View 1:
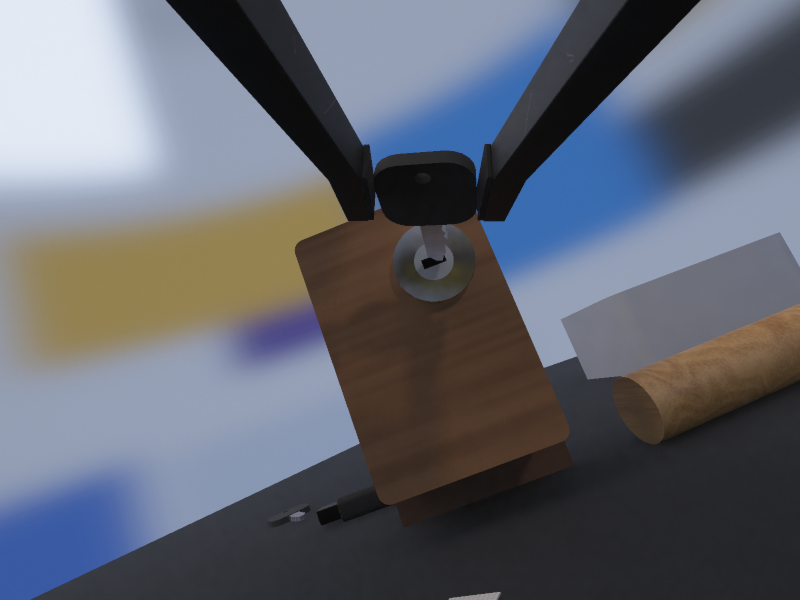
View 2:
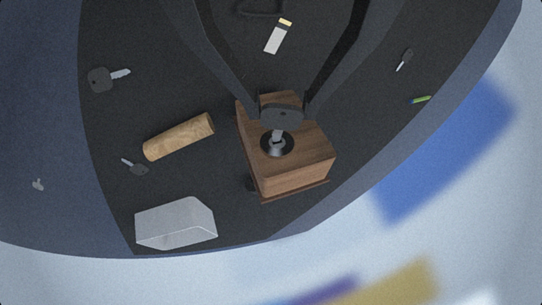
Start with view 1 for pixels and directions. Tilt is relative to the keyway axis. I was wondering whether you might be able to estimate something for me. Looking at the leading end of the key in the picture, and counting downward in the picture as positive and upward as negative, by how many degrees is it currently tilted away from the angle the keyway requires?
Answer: +15°
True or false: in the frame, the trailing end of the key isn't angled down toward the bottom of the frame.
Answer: True
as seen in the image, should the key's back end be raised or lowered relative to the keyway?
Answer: it should be lowered.
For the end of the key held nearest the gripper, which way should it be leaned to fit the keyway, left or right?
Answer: right
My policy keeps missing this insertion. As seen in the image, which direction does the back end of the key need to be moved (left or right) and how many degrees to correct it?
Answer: Right, 4 degrees
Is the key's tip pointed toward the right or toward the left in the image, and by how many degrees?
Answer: Toward the right, 4°
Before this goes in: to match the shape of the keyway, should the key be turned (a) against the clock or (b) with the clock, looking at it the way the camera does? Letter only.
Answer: a
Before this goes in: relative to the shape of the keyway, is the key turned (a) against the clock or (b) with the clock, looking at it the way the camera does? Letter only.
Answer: b
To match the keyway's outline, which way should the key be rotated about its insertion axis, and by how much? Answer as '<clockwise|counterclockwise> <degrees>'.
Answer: counterclockwise 22
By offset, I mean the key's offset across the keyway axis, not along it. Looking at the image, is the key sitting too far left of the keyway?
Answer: No
